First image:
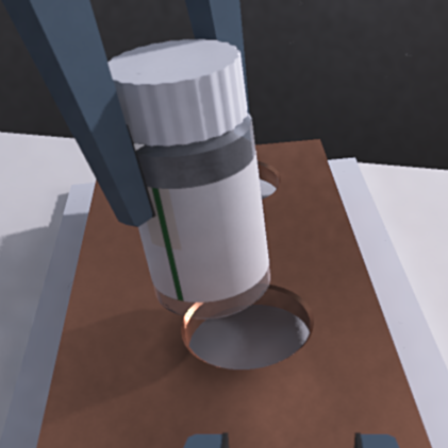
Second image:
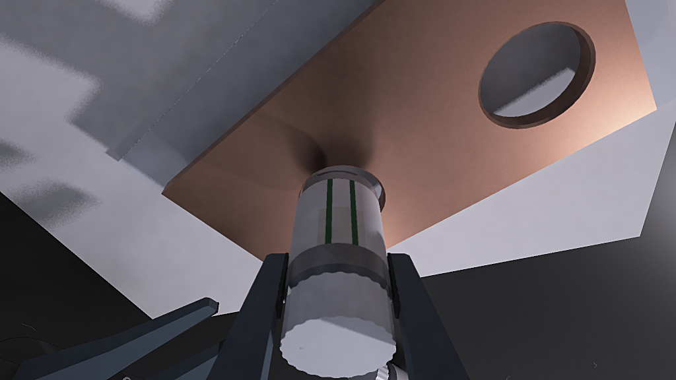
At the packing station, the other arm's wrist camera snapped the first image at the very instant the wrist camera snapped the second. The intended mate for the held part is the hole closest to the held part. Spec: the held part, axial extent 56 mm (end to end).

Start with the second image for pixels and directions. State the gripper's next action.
Tilt the held part's rear end 3 degrees farther from the camera, pivoting on its leading end. Shift the held part 1.7 mm right and 8.2 mm farther from the camera. Then slide it straight in.
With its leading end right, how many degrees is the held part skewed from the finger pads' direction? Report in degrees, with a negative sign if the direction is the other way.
0
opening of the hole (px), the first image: [247, 323]
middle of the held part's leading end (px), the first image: [214, 288]
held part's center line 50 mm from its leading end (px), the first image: [177, 92]
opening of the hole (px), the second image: [342, 200]
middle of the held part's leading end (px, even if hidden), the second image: [337, 200]
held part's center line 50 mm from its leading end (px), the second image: [338, 325]
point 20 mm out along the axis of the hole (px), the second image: [342, 237]
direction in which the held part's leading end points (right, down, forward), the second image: [0.00, -0.60, 0.80]
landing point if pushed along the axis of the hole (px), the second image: [337, 184]
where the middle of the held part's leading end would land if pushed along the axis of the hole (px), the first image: [218, 316]
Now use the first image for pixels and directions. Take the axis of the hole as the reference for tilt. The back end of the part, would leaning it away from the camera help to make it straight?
No
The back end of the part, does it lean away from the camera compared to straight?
Yes
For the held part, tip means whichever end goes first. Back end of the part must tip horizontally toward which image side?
Right
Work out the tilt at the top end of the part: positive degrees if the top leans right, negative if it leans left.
-2°
